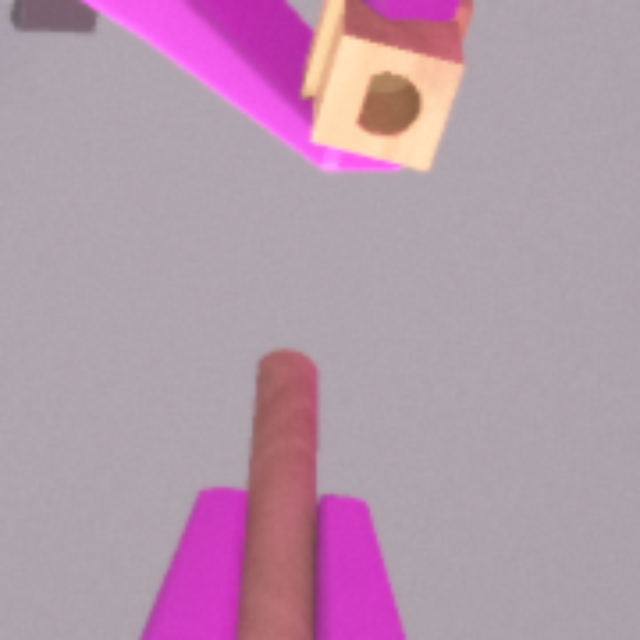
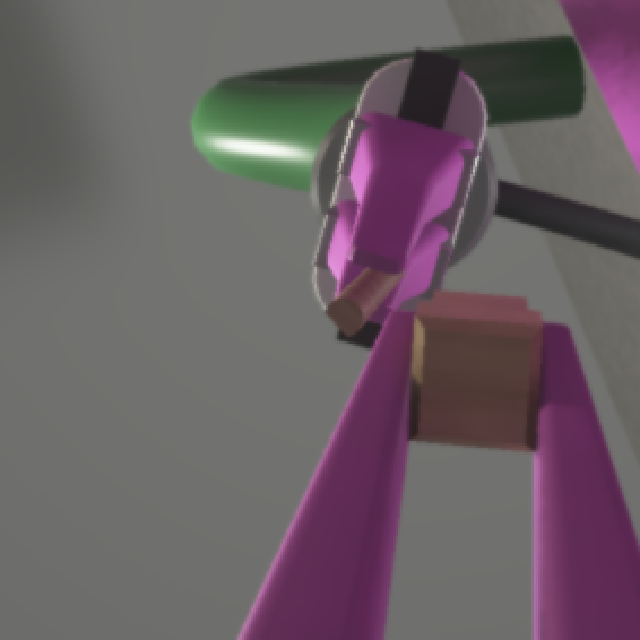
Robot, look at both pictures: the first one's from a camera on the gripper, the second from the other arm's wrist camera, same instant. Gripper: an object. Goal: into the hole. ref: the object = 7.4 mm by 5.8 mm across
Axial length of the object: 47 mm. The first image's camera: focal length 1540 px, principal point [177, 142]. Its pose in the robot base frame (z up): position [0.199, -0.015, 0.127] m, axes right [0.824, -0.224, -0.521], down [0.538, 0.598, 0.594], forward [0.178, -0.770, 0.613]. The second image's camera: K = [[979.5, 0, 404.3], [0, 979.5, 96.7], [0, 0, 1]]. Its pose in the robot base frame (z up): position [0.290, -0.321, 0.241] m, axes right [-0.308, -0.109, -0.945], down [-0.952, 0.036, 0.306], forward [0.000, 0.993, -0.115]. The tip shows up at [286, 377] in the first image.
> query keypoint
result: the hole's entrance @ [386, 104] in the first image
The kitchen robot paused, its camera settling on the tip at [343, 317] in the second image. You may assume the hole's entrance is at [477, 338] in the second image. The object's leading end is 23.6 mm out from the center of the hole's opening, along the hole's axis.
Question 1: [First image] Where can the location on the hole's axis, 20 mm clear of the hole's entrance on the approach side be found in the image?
[387, 185]

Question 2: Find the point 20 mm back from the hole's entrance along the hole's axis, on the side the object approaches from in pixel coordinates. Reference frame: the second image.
[479, 308]

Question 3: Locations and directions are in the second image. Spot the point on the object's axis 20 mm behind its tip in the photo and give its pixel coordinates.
[366, 293]

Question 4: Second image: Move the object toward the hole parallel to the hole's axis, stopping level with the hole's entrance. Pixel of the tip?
[321, 354]

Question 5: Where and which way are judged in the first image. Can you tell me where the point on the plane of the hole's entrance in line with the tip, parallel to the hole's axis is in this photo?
[295, 266]

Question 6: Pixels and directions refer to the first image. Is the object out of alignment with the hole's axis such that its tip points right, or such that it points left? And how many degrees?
1 degree left

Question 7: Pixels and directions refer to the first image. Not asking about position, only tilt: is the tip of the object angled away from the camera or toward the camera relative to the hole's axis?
Away

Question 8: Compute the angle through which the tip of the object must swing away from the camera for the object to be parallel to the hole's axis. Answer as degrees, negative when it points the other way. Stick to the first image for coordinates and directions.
-4

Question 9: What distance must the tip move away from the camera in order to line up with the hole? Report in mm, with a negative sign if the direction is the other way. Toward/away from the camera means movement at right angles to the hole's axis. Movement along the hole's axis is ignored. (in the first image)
-23.3

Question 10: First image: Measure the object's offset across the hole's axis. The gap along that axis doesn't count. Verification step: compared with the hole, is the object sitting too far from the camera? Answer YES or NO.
YES

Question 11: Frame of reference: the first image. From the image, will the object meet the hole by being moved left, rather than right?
No

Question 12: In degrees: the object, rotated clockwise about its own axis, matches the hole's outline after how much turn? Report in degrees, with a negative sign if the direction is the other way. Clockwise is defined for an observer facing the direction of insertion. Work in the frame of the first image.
40

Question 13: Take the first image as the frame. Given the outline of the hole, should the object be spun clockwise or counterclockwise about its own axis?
Clockwise

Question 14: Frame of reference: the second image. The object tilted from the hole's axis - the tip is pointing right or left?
Left

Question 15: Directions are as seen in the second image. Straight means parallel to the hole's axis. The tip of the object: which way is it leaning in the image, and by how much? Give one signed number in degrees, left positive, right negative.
4°
